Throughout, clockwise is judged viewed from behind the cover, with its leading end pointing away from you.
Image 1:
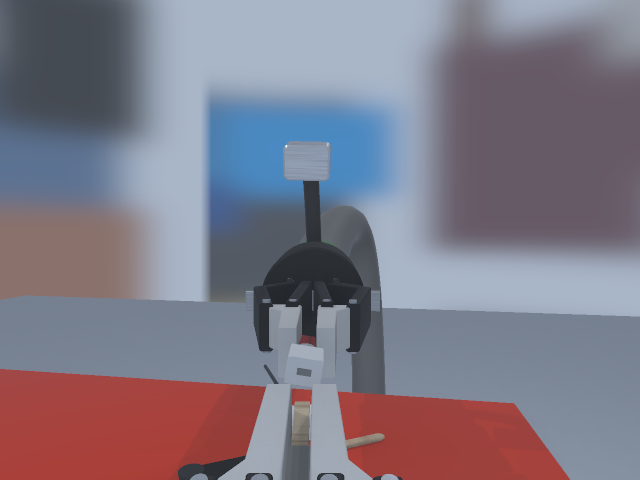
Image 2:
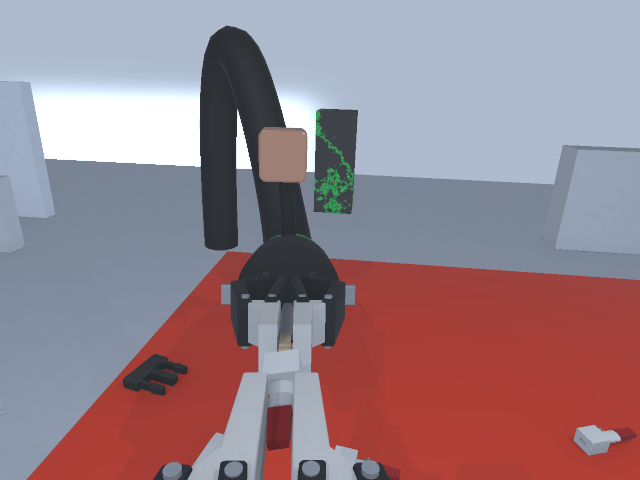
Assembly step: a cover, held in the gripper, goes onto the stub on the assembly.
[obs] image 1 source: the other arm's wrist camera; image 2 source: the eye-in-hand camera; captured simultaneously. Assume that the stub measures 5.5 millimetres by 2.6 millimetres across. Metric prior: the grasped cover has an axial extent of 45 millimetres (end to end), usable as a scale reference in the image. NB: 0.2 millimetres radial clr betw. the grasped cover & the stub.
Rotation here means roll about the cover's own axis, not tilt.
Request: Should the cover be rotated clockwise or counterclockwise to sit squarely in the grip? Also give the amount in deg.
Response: 8.9° clockwise
